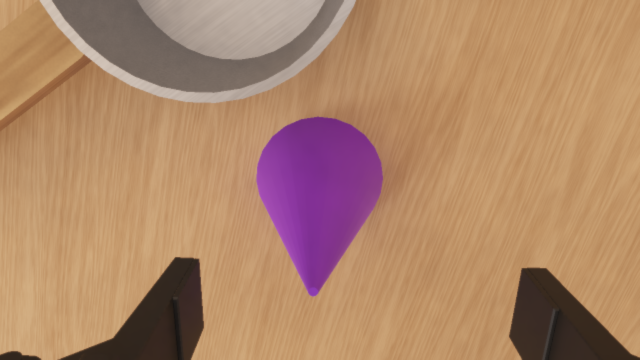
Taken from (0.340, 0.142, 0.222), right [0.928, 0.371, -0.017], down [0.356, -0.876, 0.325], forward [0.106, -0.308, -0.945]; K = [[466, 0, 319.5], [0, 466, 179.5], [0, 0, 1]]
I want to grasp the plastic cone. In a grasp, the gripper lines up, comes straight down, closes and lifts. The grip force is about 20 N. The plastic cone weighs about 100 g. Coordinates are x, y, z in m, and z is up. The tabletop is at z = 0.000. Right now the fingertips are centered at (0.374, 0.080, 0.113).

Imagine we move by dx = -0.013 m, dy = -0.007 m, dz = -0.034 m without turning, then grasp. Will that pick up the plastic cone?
Yes

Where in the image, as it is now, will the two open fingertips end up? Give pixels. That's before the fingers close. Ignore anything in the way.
(183, 240) and (432, 248)

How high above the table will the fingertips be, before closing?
0.080 m
